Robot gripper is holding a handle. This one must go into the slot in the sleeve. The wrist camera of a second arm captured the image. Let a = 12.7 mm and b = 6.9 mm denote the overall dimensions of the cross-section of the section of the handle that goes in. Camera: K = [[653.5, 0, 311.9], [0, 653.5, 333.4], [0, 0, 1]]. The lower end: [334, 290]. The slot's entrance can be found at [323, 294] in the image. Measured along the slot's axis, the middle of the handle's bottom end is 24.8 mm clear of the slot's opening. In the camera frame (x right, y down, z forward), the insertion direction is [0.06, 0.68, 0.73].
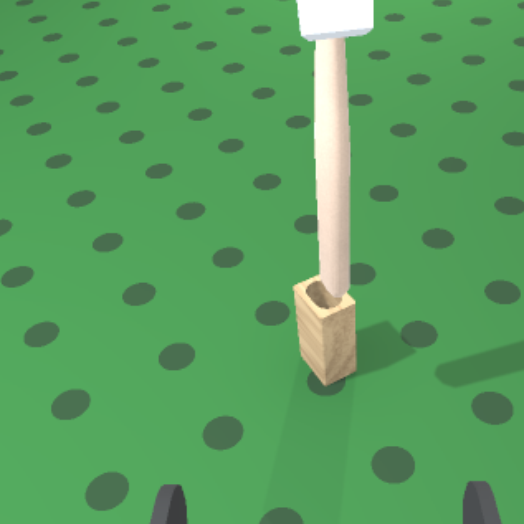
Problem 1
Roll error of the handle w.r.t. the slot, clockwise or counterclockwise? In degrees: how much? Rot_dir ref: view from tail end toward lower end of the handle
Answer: Counterclockwise, 1°
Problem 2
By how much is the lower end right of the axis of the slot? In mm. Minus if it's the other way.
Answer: +4.2
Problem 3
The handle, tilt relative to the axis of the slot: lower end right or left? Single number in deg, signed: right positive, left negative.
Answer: -1
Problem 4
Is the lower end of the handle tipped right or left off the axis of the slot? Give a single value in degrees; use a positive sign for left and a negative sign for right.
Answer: +1
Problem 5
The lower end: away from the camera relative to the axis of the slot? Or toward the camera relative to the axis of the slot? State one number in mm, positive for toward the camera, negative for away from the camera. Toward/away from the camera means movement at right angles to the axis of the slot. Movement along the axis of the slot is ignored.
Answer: +24.6
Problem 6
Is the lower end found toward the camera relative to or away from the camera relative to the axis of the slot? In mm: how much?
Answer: Toward, 24.6 mm
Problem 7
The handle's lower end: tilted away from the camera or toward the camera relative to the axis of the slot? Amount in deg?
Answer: 0°
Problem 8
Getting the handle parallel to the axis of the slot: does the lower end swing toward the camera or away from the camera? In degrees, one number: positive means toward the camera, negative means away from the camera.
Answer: 0
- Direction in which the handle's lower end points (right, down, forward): [0.04, 0.68, 0.73]
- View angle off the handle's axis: 47°
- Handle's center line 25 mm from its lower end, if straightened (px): [332, 233]
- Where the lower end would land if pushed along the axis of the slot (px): [337, 338]
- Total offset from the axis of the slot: 24.9 mm
